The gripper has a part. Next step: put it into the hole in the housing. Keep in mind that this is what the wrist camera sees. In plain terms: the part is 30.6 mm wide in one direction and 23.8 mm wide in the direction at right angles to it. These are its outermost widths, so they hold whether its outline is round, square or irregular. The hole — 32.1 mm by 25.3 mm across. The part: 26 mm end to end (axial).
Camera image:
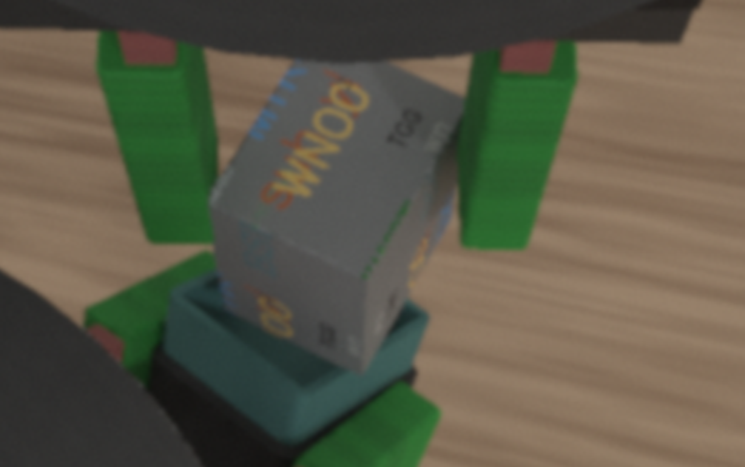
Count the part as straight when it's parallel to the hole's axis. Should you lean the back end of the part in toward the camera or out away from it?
away

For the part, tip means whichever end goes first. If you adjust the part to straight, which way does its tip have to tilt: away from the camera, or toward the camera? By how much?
Toward the camera, 26 degrees

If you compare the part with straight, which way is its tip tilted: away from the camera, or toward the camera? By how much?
Away from the camera, 26 degrees

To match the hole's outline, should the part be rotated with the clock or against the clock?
with

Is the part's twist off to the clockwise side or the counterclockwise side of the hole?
counterclockwise

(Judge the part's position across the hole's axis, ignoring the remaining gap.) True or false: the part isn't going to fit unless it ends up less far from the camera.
True

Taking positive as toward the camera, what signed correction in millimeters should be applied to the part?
+1 mm

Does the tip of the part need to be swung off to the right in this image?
No.

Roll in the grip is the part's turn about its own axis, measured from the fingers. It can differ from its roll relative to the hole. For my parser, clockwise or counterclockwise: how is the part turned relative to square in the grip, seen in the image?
clockwise

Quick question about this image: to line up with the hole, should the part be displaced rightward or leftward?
It should be displaced leftward.

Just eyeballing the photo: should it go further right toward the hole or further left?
It should go further left.
